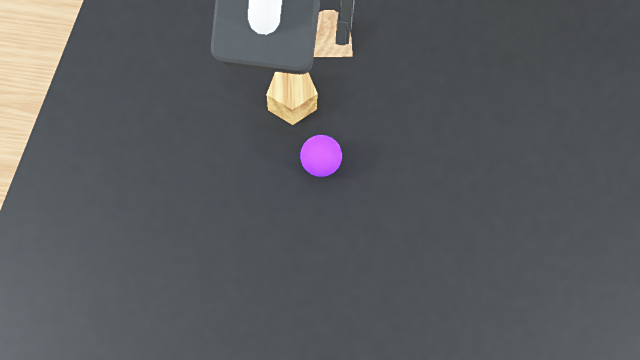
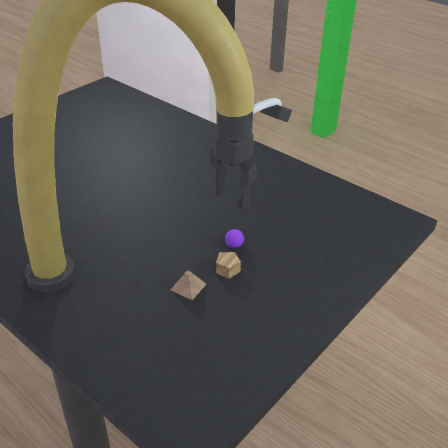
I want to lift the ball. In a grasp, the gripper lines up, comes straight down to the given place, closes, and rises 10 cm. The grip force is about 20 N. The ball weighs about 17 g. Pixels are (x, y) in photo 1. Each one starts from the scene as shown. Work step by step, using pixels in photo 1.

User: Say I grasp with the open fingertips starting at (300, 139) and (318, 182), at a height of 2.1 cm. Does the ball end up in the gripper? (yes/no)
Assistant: Way in: clear.
The fingers overlap it by 1.6 cm from their tips.
Width at the pads: 3.5 cm
Once gripped, the pads press on it about 15° from head-on.
Weight: about 17 g
Center of mass: (321, 155), 1.1 cm horizontally from the middle of where it's gripped
The pads can hold that.
Answer: yes

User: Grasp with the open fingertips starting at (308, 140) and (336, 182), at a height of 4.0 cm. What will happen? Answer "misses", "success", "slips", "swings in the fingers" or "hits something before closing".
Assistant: Way in: clear.
Between the pads: nothing. They close 0.3 cm short of it.
Answer: misses

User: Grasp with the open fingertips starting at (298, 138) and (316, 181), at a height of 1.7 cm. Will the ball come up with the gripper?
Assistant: Way in: clear.
The fingers overlap it by 2.0 cm from their tips.
Width at the pads: 3.6 cm
Once gripped, the pads press on it about 10° from head-on.
Weight: about 17 g
Center of mass: (321, 155), 1.2 cm horizontally from the middle of where it's gripped
The pads can hold that.
Answer: Yes
